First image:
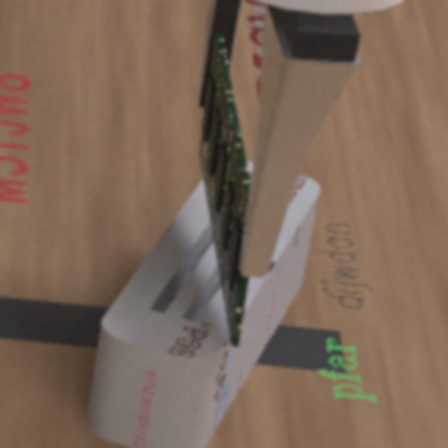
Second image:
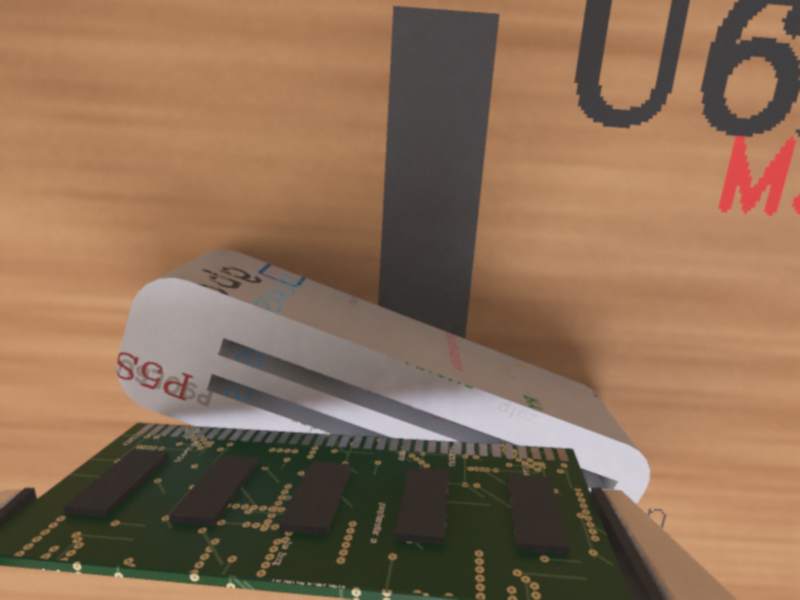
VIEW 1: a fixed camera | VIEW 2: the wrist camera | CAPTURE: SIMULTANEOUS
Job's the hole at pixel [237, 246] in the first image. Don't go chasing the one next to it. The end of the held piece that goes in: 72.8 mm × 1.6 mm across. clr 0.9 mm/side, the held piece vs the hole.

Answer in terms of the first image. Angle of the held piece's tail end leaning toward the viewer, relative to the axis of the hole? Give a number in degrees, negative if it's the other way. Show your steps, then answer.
If it were straight, the held piece would be seen about 63° from end-on
It's seen about 56° from end-on
Its tail end leans 63 - 56 = 7° toward the viewer, so its leading end points away from the viewer
So: 7
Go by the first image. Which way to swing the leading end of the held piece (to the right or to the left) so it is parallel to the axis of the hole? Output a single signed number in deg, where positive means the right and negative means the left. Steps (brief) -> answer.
Leading end at (217, 246)
30 mm back along its center line: (234, 125)
If it were straight, that would be at (239, 117)
The difference has a component of 3.6 px to the left
At about 4.93 px/mm, that's 3.6 / 4.93 = 0.7 mm
Its tail end leans asin(0.7 / 30) = 1° that way, so its leading end points to the right
So: -1
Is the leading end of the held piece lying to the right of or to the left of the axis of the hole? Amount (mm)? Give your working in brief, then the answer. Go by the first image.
Leading end at (217, 246), hole at (237, 246)
Gap along the axis ≈ 5.4 mm
Pushed straight in, it lands at (214, 268)
Its miss has a component of 19.8 px to the left
Scale that way ≈ 4.73 px/mm
Offset = 19.8 / 4.73 = 4.2 mm
So: left, 4.2 mm
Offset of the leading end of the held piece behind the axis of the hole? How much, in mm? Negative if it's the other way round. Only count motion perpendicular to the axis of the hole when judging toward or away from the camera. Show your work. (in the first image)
The first image: leading end at (217, 246), hole at (237, 246)
The second image: leading end at (345, 438), hole at (411, 453)
Let g be the gap along the axis, d the offset away from the first image's camera, and s the offset to the right in the first image
s ≈ -4.2 mm
In the first image it looks -0.5 mm out along the axis: 0.89 g + 0.45 d = -0.5
In the second image it looks -10.8 mm across the axis (right is positive): 0.98 d - 0.2 s = -10.8
Solving: g = 5.4 mm, d = -11.9 mm
So: -11.9
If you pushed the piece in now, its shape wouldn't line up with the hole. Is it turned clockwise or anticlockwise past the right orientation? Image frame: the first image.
It's turned anticlockwise past it.
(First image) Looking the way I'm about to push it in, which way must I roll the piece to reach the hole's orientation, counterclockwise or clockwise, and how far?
Clockwise, 22°.
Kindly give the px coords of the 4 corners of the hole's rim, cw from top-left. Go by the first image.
(274, 178), (289, 181), (197, 322), (181, 318)
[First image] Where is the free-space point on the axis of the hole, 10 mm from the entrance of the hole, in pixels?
(245, 205)
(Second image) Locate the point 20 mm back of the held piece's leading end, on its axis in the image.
(309, 518)
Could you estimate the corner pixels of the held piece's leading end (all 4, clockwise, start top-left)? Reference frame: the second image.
(146, 422), (563, 447), (562, 456), (147, 430)
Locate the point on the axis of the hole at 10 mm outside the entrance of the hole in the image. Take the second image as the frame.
(411, 489)
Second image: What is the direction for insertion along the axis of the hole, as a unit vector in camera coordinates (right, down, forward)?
[0.00, -0.29, 0.96]
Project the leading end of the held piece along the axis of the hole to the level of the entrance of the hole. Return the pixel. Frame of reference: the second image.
(349, 421)
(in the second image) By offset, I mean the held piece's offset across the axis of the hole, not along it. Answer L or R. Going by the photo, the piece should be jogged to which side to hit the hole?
R
